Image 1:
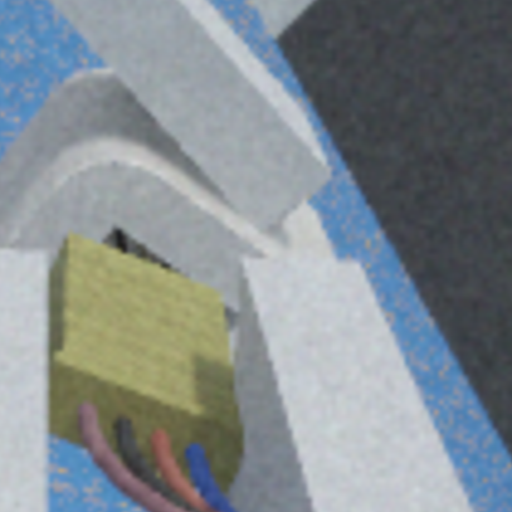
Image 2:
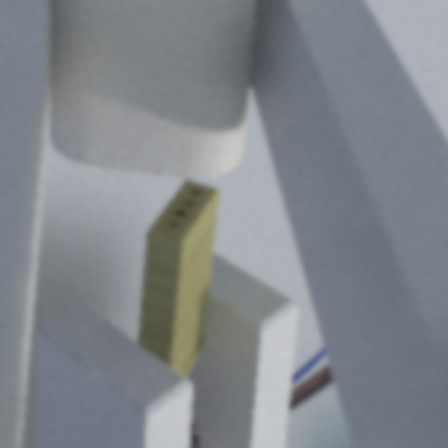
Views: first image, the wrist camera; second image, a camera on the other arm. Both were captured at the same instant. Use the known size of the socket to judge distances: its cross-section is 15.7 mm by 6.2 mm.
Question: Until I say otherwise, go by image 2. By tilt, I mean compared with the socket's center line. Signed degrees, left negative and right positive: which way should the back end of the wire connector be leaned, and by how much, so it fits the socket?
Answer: +2°
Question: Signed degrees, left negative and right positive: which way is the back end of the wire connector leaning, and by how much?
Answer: -2°
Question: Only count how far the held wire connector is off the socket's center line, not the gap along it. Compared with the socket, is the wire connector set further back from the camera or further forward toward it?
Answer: Further forward
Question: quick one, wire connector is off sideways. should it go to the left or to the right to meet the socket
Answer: to the left
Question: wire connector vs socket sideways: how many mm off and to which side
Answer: 2 mm, right
